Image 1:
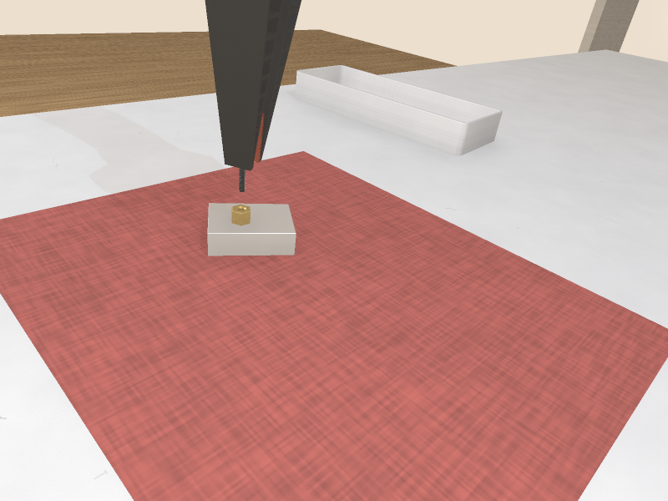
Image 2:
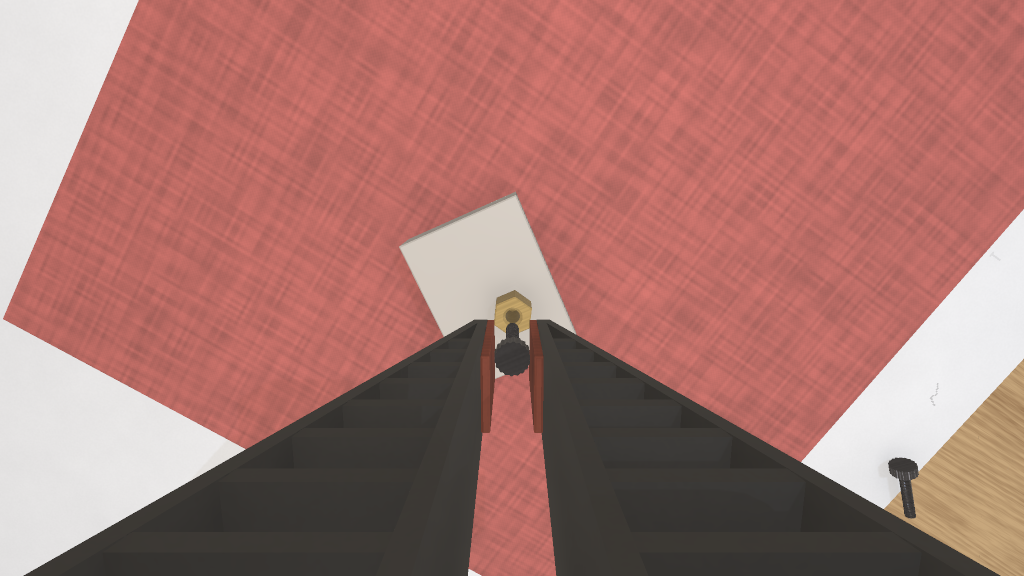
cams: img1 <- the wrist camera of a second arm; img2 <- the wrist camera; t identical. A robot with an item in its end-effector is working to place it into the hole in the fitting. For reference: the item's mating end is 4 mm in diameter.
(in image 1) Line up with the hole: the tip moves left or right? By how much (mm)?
Left, 0.3 mm
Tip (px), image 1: (241, 191)
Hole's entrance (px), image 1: (241, 208)
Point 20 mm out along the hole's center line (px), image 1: (241, 180)
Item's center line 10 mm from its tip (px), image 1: (242, 176)
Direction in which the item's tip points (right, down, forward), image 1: [-0.11, 0.85, 0.52]
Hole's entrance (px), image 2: (512, 317)
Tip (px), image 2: (512, 328)
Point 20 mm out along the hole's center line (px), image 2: (512, 337)
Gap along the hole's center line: 12.9 mm
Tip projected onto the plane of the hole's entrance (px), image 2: (512, 316)
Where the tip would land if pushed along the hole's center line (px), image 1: (241, 208)
